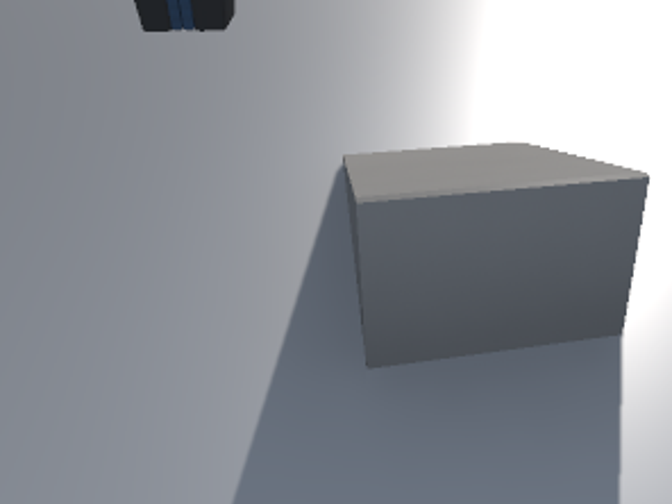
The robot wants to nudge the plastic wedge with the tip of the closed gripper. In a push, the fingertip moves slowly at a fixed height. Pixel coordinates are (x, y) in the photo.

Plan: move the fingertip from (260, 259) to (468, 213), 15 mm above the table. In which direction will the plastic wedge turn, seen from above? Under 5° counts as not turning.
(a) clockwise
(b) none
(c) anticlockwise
b
